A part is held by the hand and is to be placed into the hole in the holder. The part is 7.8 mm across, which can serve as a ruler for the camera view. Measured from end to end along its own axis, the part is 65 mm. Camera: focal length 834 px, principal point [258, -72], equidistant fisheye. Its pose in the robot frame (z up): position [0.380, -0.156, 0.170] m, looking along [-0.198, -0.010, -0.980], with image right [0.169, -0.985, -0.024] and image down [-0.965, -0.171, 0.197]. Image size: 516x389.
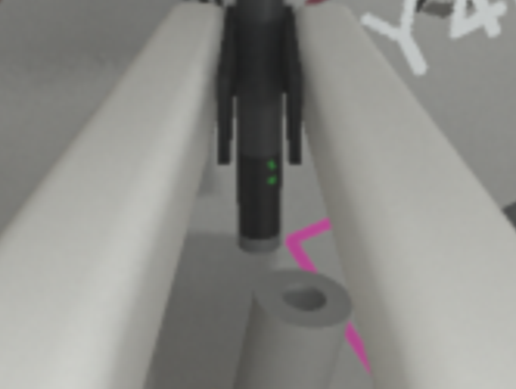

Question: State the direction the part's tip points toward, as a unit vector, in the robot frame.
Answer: [-0.99, -0.17, 0.00]

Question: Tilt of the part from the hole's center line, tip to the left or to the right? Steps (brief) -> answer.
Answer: Tip at [259, 242]
30 mm back along its center line: [259, 90]
If it were straight, that would be at [290, 92]
The difference has a component of 30.3 px to the left
At about 6.03 px/mm, that's 30.3 / 6.03 = 5.0 mm
Its rear end leans asin(5.0 / 30) = 10° that way, so its tip points to the right
=> Right

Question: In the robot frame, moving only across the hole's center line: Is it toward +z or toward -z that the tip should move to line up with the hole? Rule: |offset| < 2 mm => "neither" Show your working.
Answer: Move to the right ≈ 10.1 mm, along [0.00, -0.99, 0.13]
Move further from the camera ≈ -1.6 mm, along [0.00, -0.13, -0.99]
z: 10.1 × 0.13 + -1.6 × -0.99 = 2.9 mm
=> +z

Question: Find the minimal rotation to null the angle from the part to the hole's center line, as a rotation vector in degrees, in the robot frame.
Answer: [0, 0, -10]
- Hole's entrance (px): [303, 297]
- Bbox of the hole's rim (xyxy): [281, 283, 326, 310]
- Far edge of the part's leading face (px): [262, 231]
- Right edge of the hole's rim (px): [326, 301]
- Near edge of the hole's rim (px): [301, 310]
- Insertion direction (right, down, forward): [-0.17, 0.97, 0.20]
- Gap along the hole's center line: 8.8 mm
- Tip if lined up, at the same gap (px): [313, 258]
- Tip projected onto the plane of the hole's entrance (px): [251, 280]
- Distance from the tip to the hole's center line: 10.2 mm
